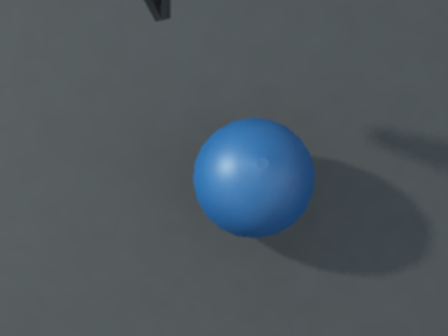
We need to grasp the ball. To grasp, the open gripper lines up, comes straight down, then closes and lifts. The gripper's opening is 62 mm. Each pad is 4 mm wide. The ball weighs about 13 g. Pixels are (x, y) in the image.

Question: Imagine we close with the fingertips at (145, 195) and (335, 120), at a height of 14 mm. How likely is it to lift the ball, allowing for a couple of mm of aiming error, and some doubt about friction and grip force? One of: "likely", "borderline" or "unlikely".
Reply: borderline
